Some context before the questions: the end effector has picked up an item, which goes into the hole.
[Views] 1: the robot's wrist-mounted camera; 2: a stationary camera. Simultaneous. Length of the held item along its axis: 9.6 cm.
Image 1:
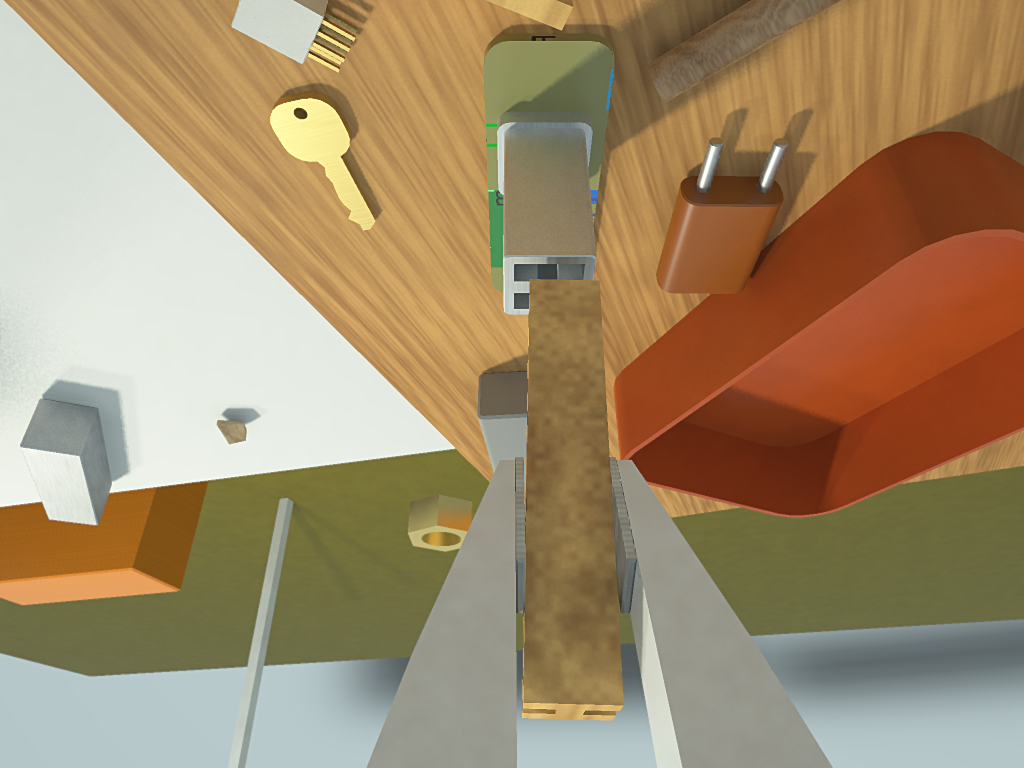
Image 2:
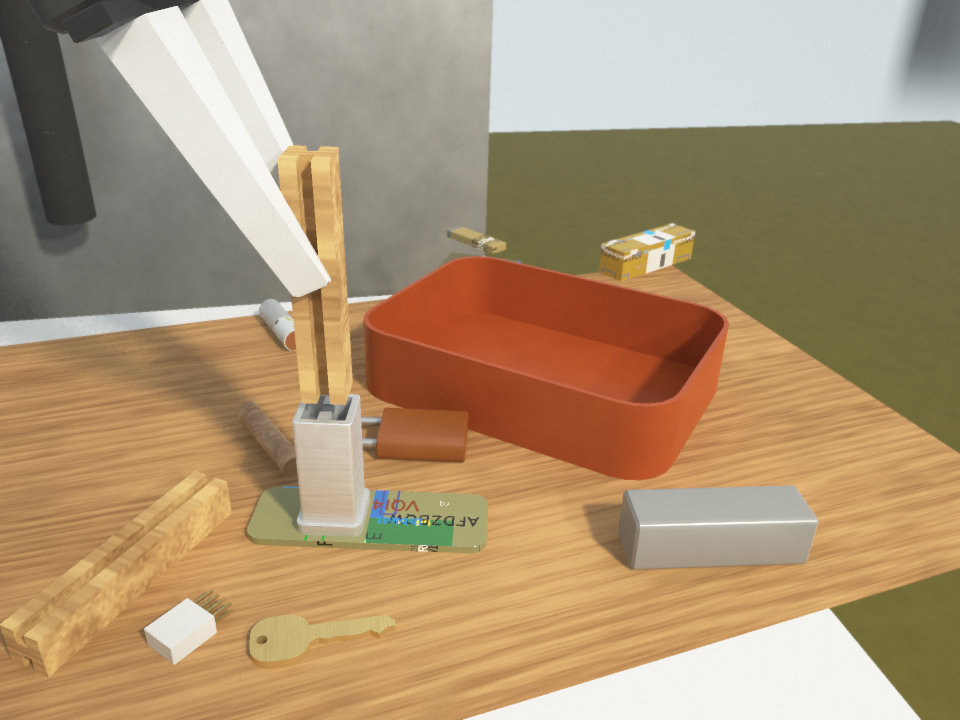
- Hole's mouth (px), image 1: (548, 287)
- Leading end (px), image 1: (562, 302)
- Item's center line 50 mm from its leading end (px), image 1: (565, 480)
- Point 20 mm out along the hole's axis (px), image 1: (550, 349)
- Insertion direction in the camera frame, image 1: [0.00, -0.84, 0.55]
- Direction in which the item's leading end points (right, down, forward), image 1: [0.03, -0.84, 0.55]
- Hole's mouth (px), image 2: (327, 407)
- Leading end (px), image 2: (327, 392)
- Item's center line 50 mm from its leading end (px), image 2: (318, 277)
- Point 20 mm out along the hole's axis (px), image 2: (323, 363)
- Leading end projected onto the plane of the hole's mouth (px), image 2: (328, 403)
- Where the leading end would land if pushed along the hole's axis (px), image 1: (561, 287)
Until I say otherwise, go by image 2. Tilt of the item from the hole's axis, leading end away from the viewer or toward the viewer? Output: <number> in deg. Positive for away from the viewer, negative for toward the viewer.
1.4
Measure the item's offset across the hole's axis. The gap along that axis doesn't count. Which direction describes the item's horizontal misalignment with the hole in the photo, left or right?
Right
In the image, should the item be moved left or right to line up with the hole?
Left
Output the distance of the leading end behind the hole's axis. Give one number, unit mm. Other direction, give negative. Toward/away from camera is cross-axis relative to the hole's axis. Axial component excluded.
3.5
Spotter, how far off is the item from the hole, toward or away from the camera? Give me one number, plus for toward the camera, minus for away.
-3.5 mm
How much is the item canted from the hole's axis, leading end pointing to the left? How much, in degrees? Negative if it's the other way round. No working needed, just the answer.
-0.5
